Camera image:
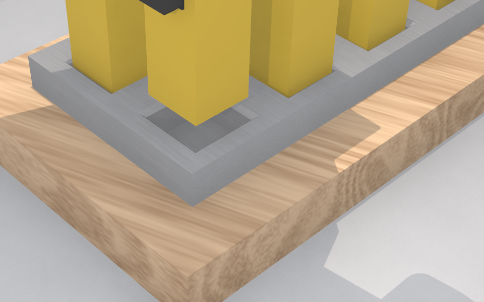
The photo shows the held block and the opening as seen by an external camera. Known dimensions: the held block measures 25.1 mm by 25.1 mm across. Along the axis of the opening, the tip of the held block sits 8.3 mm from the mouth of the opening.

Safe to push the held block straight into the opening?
Yes. It's lined up and straight, so guide it straight in.

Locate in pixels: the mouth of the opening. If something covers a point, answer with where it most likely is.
[198, 114]

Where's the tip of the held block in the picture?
[198, 95]

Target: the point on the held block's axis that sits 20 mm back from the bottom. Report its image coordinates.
[198, 48]

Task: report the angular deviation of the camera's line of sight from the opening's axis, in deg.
52

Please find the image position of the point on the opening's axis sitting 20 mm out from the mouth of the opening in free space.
[198, 68]

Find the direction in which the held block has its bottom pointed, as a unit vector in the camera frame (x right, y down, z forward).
[-0.03, 0.77, 0.63]

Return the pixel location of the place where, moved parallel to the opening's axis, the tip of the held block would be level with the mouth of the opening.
[198, 114]
